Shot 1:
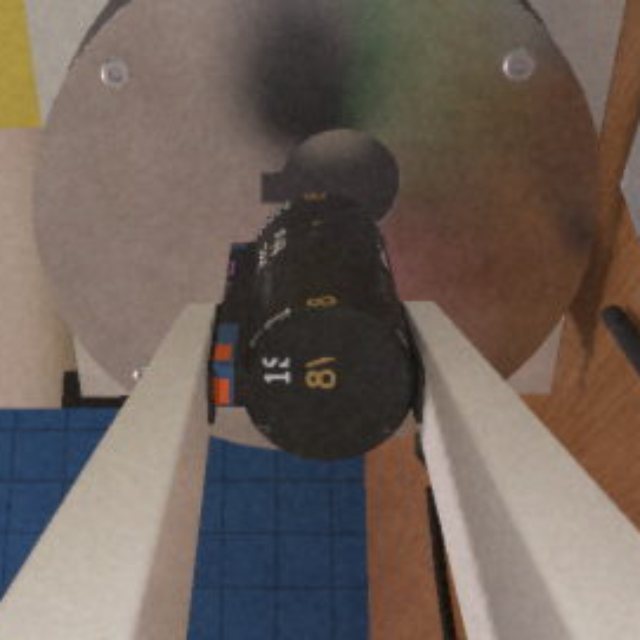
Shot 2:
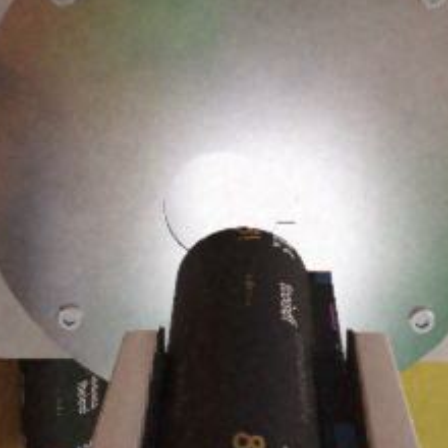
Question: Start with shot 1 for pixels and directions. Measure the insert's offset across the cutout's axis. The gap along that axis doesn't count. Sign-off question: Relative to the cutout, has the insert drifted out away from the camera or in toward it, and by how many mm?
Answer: In toward the camera, 2.1 mm
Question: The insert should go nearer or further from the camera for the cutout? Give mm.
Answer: Further, 2.1 mm.
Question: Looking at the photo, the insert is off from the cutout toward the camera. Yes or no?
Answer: Yes
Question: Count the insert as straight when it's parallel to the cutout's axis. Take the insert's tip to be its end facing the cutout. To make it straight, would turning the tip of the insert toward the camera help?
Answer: Yes
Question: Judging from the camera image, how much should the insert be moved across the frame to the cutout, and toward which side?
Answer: 5.3 mm toward the right
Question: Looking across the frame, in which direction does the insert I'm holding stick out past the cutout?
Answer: To the left.
